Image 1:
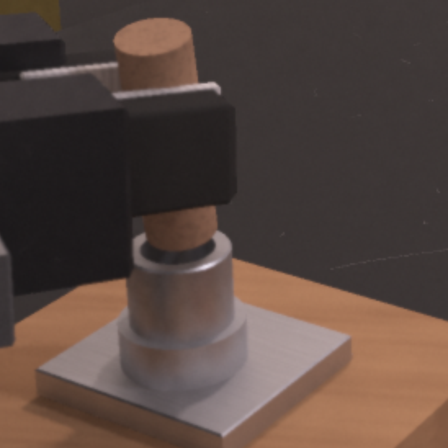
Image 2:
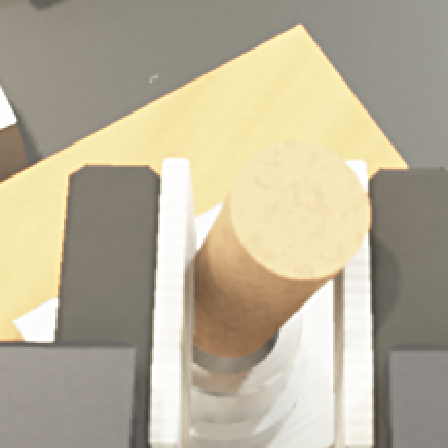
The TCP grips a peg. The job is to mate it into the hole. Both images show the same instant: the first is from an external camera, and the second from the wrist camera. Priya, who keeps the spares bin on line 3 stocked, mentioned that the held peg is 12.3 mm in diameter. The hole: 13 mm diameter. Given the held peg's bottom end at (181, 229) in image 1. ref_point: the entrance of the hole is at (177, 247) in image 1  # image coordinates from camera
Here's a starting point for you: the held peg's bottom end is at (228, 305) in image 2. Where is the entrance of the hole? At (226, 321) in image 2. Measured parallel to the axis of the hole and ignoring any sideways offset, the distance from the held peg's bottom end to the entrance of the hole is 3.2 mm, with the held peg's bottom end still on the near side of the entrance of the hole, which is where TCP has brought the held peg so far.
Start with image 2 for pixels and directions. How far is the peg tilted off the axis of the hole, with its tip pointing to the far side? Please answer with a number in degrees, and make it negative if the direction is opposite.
+6
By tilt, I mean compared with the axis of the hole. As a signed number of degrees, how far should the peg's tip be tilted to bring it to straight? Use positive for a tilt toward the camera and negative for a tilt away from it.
+6°
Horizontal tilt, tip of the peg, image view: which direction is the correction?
Right
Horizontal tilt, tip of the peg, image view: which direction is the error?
Left
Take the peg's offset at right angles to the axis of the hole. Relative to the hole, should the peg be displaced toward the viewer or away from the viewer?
Toward the viewer
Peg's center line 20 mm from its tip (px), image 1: (166, 131)
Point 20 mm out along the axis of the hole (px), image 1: (171, 140)
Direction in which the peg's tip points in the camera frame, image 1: [0.03, 0.86, 0.50]
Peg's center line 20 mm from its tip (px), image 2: (260, 262)
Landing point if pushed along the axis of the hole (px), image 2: (227, 314)
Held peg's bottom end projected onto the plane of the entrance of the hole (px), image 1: (182, 246)
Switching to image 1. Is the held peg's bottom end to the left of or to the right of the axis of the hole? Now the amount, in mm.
1 mm right
